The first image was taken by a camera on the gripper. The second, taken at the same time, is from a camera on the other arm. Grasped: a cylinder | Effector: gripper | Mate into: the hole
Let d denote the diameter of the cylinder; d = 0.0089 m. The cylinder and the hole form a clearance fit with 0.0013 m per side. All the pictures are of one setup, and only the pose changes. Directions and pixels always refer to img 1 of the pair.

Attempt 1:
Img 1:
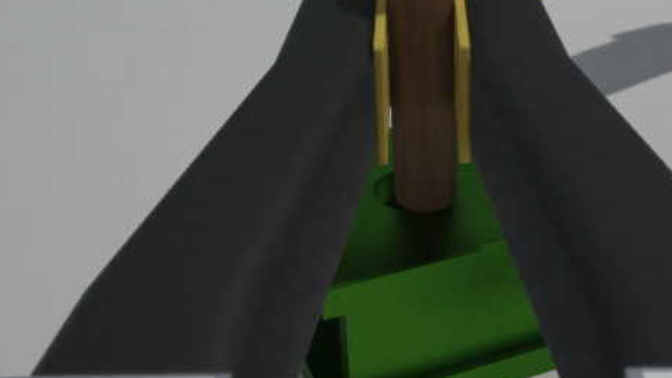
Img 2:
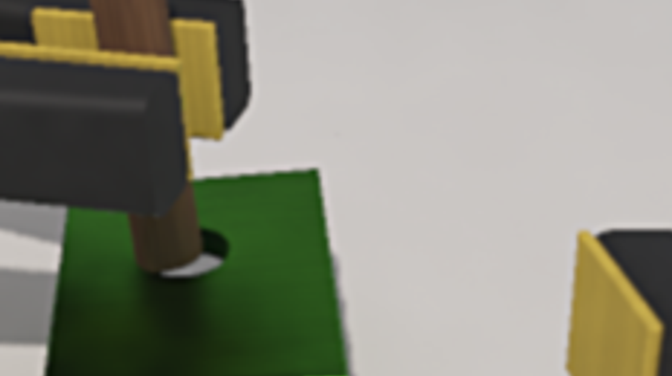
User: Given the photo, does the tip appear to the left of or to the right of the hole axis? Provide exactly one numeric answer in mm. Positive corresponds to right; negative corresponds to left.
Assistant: 1.8
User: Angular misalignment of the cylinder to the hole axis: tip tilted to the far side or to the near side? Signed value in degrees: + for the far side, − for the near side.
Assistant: 2
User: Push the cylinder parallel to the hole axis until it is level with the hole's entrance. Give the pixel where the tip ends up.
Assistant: (426, 195)
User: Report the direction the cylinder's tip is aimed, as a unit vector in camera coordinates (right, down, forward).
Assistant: [0.04, 0.90, 0.42]

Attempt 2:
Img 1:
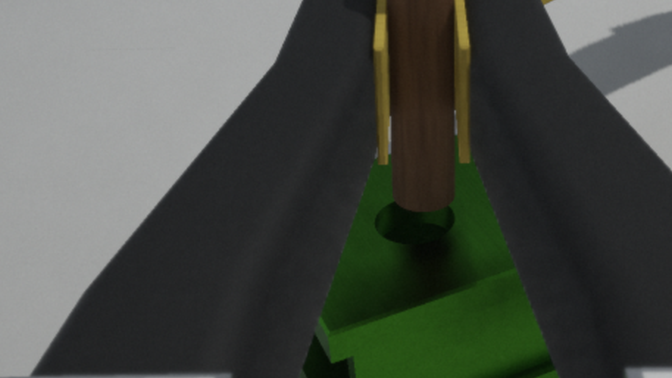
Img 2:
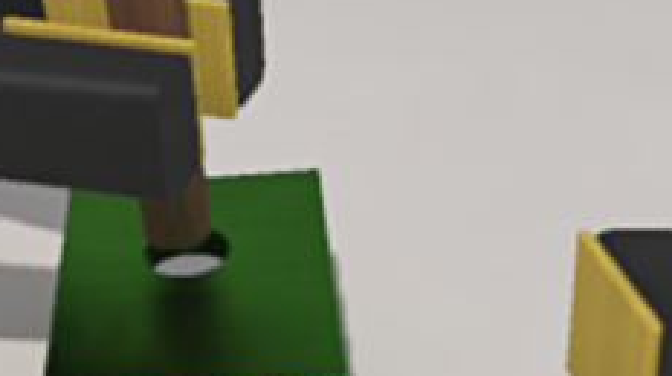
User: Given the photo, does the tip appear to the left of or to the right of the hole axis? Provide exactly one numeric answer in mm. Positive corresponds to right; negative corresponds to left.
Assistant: 1.6
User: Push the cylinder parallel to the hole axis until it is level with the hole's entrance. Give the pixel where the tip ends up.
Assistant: (426, 219)
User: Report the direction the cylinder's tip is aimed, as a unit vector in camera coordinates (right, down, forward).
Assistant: [0.02, 0.91, 0.41]
